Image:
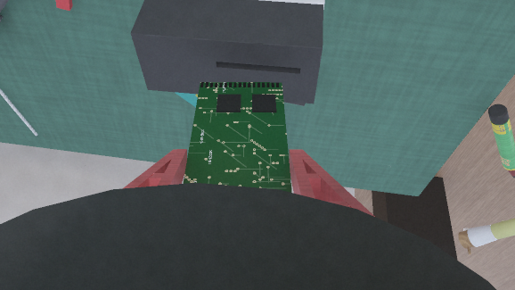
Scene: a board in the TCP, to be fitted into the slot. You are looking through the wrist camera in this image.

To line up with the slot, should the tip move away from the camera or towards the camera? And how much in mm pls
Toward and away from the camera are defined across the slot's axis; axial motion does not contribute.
towards, 2.5 mm

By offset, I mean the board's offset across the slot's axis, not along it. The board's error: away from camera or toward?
Away from the camera.

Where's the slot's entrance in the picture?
[258, 67]

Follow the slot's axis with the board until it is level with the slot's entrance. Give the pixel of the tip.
[243, 69]

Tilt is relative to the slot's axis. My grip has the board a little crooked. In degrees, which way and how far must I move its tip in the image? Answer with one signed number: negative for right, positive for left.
-5°

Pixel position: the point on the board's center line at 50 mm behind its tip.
[237, 169]

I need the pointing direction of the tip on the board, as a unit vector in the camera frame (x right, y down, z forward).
[-0.01, -0.58, 0.81]

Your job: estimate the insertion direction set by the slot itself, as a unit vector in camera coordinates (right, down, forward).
[0.10, -0.76, 0.64]

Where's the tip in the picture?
[241, 83]

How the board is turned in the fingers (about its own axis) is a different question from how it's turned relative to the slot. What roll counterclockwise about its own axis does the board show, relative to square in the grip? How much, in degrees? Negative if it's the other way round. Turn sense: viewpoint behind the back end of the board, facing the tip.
0

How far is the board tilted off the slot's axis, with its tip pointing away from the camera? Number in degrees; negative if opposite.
15

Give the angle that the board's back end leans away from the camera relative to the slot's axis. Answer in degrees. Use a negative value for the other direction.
-15

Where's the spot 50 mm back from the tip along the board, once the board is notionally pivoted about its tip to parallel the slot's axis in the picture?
[222, 190]

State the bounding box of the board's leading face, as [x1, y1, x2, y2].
[200, 81, 281, 85]

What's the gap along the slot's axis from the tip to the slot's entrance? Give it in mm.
8.3 mm
